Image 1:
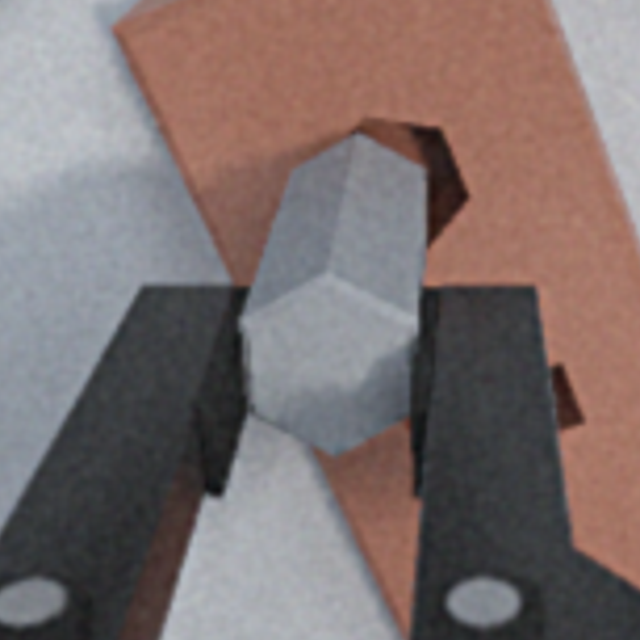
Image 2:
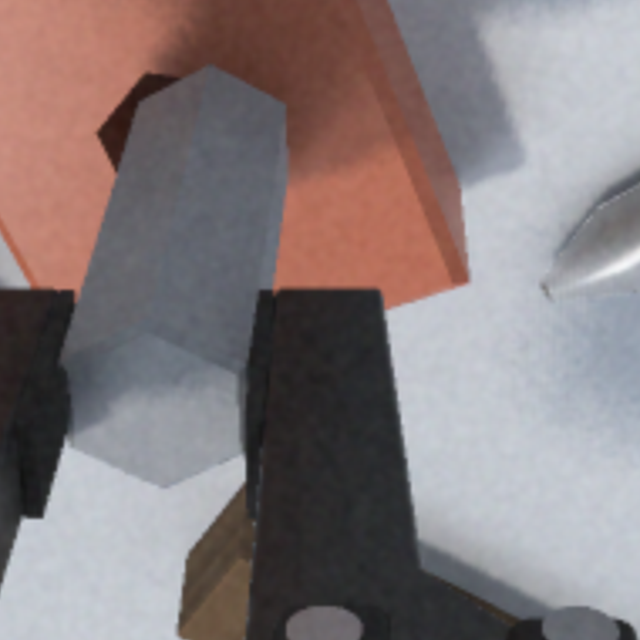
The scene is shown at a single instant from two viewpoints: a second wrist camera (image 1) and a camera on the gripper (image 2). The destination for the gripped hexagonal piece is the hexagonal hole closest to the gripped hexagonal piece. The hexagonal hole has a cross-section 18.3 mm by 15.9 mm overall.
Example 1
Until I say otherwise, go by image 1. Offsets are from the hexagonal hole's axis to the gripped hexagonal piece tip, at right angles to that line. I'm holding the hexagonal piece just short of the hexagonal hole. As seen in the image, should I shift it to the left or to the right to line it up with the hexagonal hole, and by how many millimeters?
To the right, 3 mm
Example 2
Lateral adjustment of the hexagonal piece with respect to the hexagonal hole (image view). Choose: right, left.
Right
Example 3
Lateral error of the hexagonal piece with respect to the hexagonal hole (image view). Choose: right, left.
Left
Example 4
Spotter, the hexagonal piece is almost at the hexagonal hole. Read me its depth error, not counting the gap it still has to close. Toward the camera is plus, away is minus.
-3 mm
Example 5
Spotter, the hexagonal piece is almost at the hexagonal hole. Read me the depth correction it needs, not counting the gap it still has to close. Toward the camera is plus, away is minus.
+3 mm
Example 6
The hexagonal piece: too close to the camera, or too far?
Too far
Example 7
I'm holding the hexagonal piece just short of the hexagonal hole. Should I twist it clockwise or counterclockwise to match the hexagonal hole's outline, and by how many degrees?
Counterclockwise, 21 degrees.
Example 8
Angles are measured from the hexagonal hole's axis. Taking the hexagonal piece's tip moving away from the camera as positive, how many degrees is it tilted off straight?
2°
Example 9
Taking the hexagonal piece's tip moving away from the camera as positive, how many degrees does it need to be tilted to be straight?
-2°
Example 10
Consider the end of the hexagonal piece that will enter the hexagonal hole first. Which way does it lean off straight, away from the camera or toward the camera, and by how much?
Away from the camera, 2°
